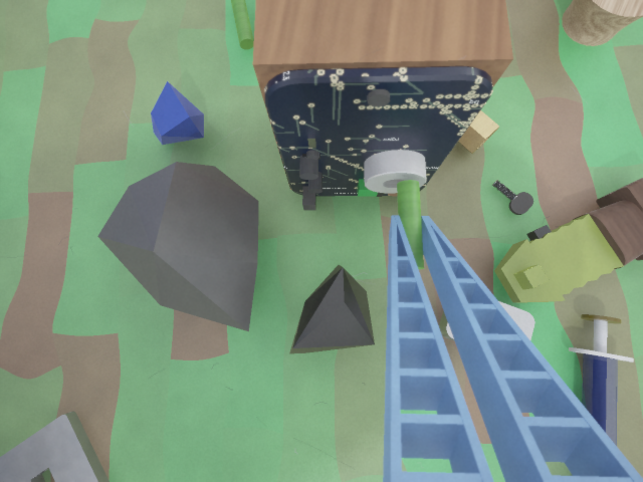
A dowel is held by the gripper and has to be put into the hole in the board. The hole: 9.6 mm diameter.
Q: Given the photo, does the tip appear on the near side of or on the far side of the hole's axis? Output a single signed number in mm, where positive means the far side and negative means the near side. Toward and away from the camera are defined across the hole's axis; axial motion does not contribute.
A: -3.6
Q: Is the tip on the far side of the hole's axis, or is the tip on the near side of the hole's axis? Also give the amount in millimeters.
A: 3.6 mm to the near side
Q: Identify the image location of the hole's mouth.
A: (394, 183)
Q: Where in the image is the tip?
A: (407, 183)
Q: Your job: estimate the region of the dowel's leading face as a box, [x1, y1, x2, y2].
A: [396, 179, 419, 187]
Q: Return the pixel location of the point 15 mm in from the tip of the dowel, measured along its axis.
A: (409, 223)
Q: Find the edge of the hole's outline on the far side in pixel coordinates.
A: (395, 187)
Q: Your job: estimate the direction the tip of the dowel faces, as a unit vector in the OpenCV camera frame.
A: [0.01, -0.97, 0.22]
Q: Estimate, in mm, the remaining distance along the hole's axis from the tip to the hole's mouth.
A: 1.7 mm
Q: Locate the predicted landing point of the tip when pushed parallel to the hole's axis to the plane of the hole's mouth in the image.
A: (407, 179)
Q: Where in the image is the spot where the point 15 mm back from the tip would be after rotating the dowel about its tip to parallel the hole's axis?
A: (409, 223)
